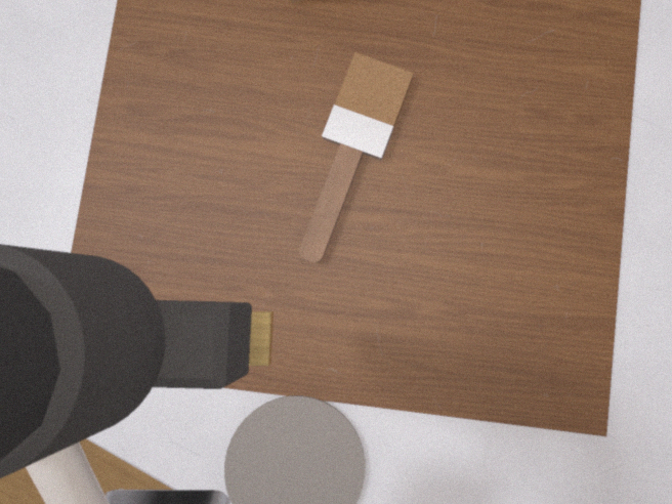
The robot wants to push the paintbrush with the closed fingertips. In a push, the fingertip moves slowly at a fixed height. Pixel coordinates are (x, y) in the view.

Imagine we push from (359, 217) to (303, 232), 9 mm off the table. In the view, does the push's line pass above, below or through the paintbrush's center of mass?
Below it

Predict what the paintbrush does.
It slides, and turns clockwise by about 15° (seen from above).
